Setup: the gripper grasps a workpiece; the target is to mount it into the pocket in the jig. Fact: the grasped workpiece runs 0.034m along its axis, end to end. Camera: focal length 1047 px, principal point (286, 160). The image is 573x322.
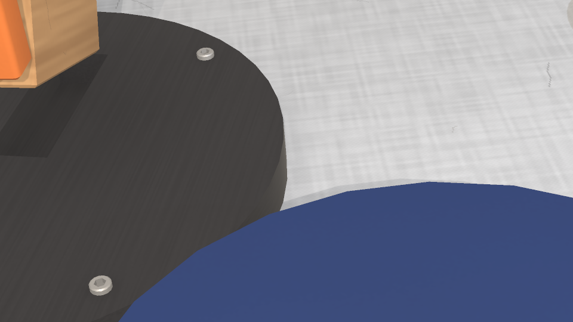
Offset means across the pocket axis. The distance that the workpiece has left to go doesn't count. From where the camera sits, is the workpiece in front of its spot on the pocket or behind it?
in front

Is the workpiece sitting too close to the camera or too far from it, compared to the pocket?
Too close

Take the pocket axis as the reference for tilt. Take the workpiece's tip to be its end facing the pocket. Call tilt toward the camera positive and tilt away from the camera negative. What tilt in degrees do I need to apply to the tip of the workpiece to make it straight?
-19.2°

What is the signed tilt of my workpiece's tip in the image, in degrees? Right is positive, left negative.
-9.4°

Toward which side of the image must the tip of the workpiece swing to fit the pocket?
Right

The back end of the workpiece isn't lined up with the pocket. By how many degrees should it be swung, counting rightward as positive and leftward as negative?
-9.4°
